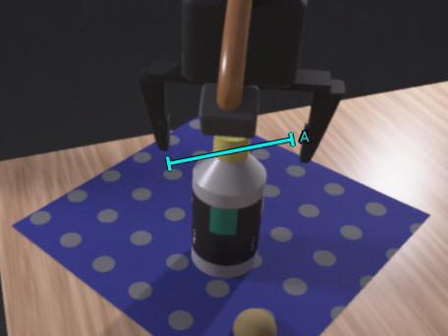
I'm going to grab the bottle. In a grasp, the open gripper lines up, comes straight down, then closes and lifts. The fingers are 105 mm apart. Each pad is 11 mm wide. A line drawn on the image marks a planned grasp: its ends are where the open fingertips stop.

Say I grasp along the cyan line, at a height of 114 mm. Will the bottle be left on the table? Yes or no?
No
